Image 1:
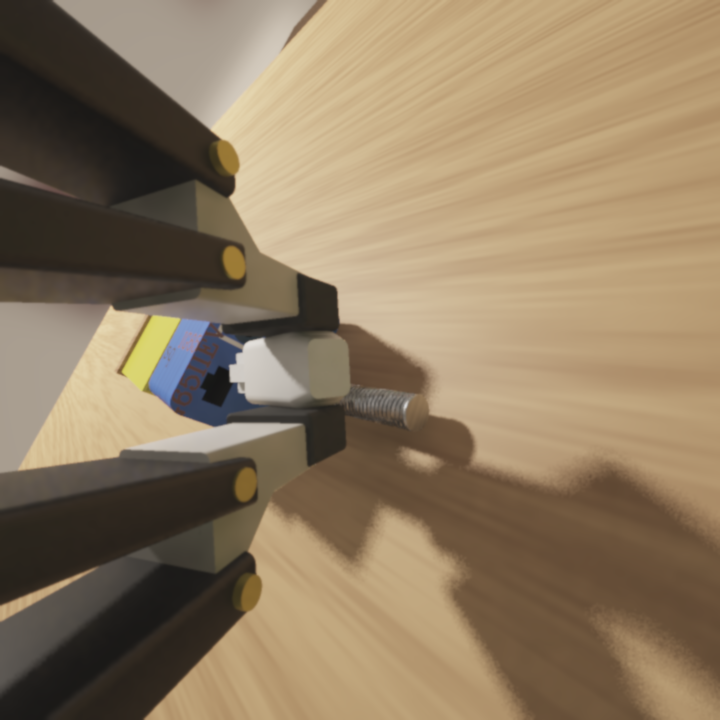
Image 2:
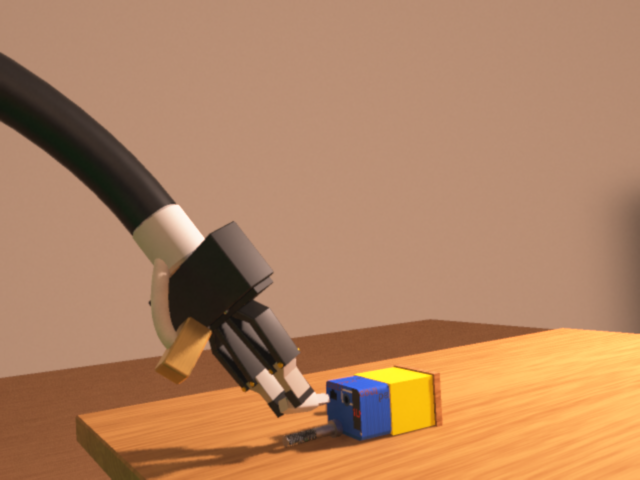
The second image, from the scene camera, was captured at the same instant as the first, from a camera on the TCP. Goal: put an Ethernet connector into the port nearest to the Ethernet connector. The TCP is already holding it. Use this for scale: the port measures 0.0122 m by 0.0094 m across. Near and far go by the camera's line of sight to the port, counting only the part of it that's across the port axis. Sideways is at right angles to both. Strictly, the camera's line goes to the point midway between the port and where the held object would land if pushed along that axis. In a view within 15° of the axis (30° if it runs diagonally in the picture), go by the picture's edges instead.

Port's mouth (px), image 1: [220, 386]
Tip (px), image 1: [247, 372]
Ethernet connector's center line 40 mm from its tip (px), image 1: [313, 368]
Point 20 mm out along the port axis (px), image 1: [243, 398]
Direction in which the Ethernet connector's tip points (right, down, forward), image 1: [-0.60, 0.05, 0.80]
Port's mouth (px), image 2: [333, 395]
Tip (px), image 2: [325, 400]
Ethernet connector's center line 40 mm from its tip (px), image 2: [289, 404]
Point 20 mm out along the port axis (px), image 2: [314, 399]
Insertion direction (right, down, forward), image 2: [0.86, -0.03, 0.51]
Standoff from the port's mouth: 13 mm
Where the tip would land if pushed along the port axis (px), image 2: [337, 397]
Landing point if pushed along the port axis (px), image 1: [232, 366]

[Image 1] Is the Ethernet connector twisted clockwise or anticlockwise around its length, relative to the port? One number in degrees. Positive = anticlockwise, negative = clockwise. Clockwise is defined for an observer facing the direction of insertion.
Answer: 27

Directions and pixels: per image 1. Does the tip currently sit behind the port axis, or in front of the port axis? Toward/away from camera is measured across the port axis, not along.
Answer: Behind

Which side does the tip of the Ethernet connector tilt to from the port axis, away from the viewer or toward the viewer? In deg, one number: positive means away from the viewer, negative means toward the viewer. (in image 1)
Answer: 6

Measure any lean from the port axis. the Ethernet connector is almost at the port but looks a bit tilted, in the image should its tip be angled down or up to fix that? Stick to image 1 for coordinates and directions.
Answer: its tip should be angled up.

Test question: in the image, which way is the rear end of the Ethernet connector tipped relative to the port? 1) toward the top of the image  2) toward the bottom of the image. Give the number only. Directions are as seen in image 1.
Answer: 1

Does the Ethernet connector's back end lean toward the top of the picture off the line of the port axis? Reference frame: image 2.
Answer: Yes

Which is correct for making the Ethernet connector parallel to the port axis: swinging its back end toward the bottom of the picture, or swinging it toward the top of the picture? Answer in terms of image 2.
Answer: Down
